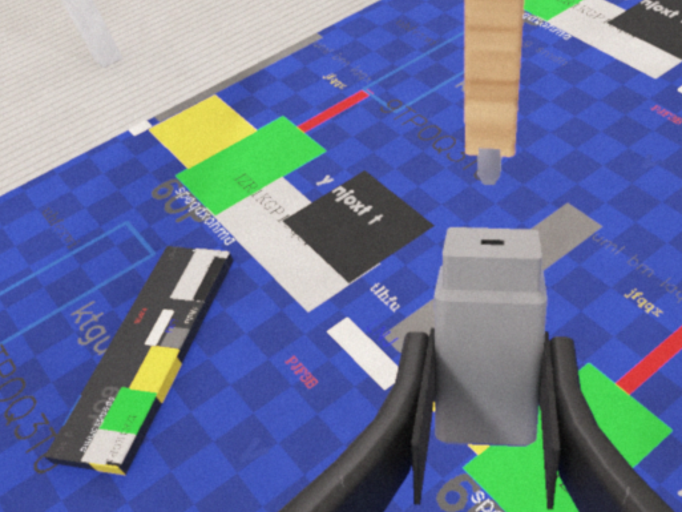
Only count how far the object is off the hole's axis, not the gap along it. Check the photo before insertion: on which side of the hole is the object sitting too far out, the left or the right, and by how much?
The left, 1 mm
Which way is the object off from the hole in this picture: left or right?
left
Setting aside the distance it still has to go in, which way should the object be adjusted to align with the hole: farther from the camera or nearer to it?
Farther
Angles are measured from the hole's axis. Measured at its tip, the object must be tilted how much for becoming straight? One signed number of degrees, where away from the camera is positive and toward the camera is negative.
-9.0°
